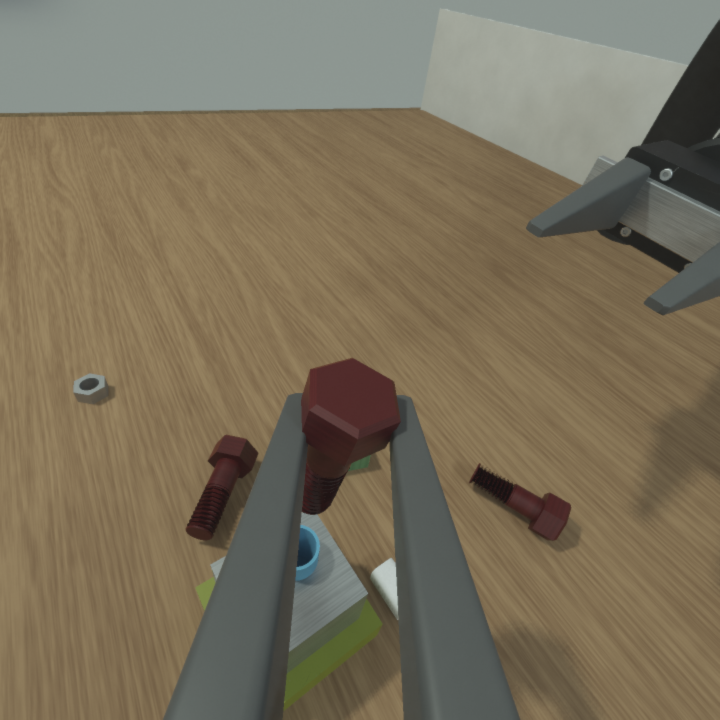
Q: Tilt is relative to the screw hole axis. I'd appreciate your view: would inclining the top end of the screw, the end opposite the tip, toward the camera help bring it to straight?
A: No
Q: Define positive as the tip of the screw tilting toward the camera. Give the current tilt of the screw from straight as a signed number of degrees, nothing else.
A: -2
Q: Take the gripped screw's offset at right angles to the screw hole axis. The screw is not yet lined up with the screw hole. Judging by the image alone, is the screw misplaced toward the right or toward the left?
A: Toward the right
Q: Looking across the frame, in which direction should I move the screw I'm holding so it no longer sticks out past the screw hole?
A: To the left.
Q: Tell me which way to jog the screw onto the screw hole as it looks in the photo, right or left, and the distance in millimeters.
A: Left, 4 millimeters
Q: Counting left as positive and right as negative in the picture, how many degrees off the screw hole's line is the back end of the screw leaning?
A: -9°
